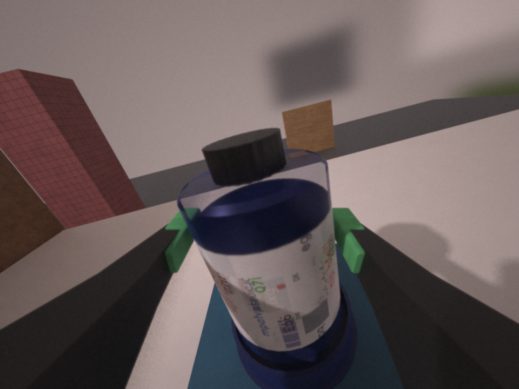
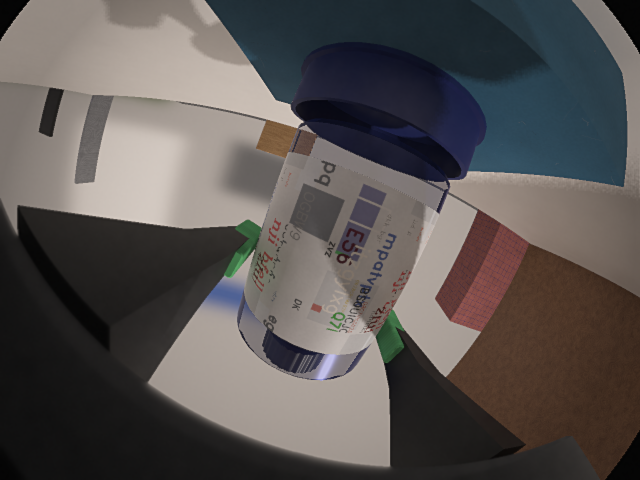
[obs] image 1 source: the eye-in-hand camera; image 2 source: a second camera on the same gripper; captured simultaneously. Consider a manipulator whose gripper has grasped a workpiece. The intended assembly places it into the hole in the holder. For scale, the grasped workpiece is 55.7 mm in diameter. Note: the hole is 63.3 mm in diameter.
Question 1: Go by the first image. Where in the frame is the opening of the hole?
(287, 302)
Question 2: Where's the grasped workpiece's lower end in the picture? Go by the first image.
(286, 303)
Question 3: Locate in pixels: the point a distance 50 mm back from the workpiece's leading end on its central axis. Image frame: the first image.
(266, 230)
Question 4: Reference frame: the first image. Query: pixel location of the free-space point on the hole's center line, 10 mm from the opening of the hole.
(284, 290)
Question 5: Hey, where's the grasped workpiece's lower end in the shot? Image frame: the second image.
(376, 151)
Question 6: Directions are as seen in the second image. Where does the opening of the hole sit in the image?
(377, 142)
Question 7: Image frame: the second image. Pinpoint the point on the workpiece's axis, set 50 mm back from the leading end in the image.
(324, 277)
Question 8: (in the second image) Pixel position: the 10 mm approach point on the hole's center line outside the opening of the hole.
(368, 166)
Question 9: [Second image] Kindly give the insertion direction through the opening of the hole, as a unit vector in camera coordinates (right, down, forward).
[0.35, -0.90, -0.27]
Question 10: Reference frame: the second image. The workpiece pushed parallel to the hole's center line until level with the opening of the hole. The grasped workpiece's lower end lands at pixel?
(380, 141)
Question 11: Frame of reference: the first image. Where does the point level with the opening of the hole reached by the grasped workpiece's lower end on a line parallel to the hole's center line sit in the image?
(288, 308)
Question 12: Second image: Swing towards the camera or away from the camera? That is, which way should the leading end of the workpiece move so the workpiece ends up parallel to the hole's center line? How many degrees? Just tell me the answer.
0 deg
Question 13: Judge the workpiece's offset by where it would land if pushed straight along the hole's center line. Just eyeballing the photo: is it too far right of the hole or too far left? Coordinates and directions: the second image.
It's too far right.
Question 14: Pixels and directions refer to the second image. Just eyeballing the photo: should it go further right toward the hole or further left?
It should go further left.
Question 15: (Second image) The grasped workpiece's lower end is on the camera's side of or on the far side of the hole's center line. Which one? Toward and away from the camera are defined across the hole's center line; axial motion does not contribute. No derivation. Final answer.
Camera's side
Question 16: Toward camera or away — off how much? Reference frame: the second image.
3.4 mm toward the camera.
